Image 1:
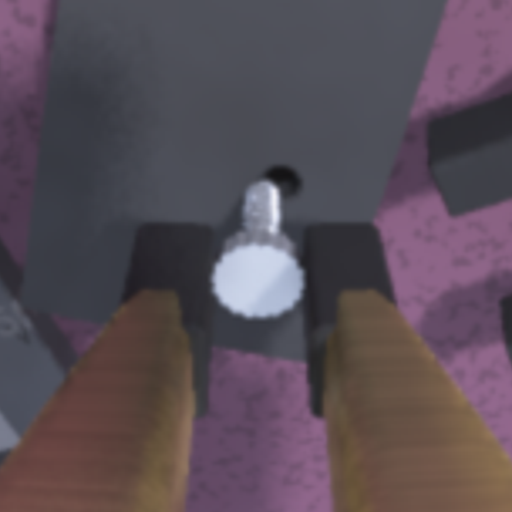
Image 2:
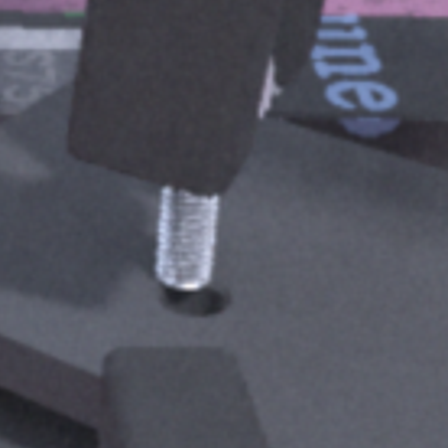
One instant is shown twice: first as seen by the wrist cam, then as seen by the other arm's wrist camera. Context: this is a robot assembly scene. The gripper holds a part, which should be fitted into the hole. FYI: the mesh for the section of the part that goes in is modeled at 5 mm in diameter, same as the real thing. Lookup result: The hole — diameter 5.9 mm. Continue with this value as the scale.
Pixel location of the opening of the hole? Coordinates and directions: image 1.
(279, 185)

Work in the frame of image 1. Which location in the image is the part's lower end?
(262, 195)

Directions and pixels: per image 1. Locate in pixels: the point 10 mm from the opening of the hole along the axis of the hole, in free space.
(280, 222)

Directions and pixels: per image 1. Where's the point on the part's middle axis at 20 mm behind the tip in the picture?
(258, 275)

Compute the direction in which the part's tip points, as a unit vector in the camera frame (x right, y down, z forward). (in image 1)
[0.03, -0.45, 0.89]

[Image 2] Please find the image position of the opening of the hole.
(193, 295)

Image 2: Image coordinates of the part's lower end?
(183, 275)

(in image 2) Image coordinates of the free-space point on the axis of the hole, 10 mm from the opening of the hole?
(201, 197)

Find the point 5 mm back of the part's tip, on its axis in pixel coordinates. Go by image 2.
(187, 227)

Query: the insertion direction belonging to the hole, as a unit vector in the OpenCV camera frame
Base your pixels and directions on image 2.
[0.00, 0.89, 0.46]

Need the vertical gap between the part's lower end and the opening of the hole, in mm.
0.2 mm

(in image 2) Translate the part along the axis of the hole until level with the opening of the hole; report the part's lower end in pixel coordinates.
(182, 277)

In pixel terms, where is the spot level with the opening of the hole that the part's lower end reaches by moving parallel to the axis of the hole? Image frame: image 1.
(262, 194)

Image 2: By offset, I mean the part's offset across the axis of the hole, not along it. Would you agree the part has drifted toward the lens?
No

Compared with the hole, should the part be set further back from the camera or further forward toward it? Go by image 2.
Further forward

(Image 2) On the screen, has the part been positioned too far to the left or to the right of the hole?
It has been positioned too far to the left.

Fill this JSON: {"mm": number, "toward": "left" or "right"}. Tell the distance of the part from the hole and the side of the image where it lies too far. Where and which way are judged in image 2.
{"mm": 1.0, "toward": "left"}

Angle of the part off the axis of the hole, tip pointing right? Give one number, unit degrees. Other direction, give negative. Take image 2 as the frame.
0
